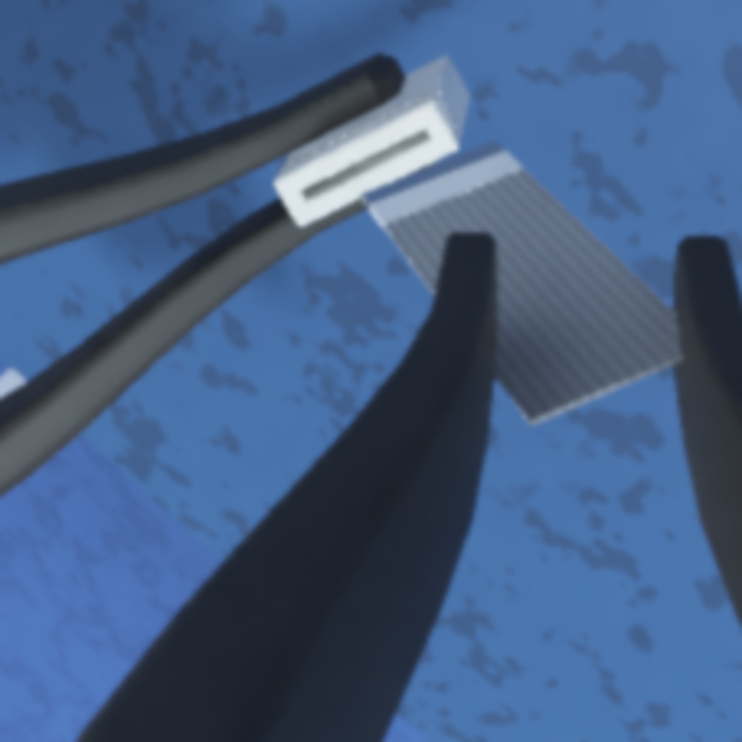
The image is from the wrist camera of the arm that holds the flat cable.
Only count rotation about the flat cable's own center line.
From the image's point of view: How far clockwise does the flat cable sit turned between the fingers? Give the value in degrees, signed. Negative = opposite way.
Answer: -16
